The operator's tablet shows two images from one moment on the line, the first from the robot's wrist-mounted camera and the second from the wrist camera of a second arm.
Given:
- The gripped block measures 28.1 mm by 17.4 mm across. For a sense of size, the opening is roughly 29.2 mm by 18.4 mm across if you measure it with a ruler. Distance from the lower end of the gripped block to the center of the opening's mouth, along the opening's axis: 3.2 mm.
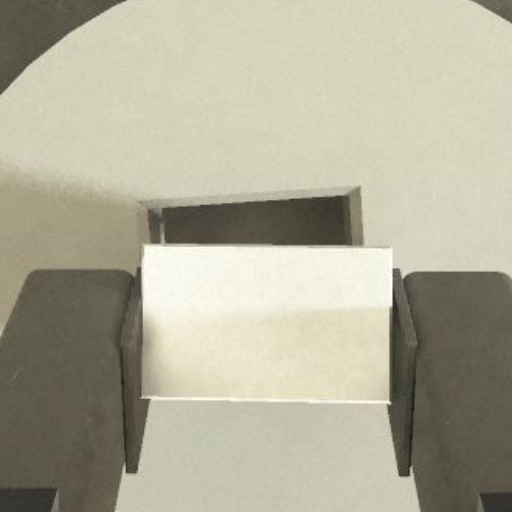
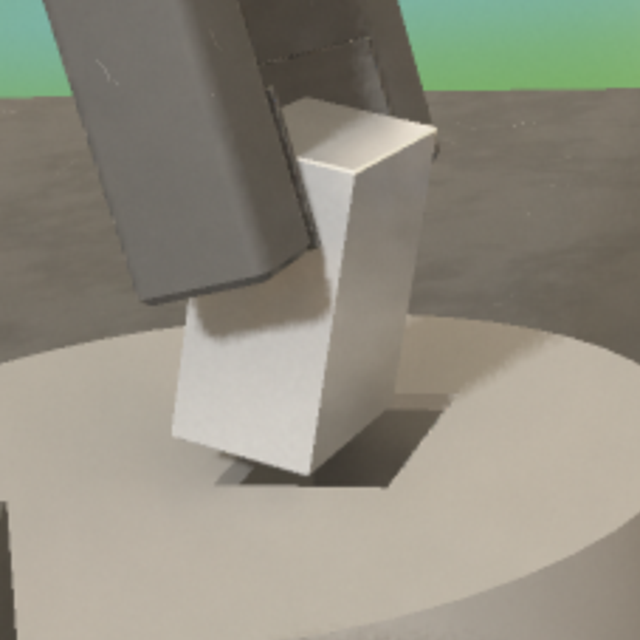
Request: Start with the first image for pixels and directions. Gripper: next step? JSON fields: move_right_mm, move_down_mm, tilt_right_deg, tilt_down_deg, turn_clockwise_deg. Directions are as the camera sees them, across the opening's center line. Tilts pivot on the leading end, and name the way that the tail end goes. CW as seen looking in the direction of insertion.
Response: {"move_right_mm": -3.7, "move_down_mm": -5.4, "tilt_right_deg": 3, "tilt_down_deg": 14, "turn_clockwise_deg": -4}
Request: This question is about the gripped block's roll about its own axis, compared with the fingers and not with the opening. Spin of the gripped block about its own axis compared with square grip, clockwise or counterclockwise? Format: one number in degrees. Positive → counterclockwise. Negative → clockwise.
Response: -0.3
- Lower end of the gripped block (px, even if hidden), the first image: (277,309)
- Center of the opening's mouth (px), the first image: (252,266)
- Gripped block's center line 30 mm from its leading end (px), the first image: (267,320)
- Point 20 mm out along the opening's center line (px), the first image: (250,304)
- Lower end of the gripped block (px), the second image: (285,421)
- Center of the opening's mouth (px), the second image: (340,437)
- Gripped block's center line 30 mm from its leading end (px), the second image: (320,182)
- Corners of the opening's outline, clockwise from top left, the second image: (305,397), (443,398), (380,482), (229,480)
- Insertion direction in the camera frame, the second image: [0.09, 0.95, 0.28]
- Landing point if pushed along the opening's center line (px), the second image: (288,446)
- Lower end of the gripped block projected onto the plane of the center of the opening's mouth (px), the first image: (277,303)
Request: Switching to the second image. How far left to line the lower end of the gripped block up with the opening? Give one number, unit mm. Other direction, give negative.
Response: -6.4
